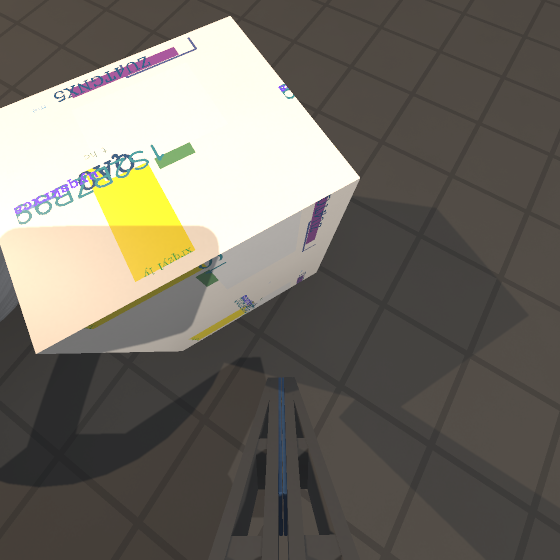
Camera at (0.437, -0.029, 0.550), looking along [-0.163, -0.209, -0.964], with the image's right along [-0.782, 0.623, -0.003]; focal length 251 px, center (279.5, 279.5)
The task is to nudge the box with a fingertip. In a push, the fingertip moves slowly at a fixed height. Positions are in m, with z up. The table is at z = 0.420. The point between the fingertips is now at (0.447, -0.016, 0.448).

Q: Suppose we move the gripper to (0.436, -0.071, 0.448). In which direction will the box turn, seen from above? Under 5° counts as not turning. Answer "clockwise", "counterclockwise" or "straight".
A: straight

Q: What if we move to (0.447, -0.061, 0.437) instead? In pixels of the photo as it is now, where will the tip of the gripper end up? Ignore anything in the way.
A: (219, 304)

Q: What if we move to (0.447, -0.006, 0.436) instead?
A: (295, 408)

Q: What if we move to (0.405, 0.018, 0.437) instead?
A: (410, 389)
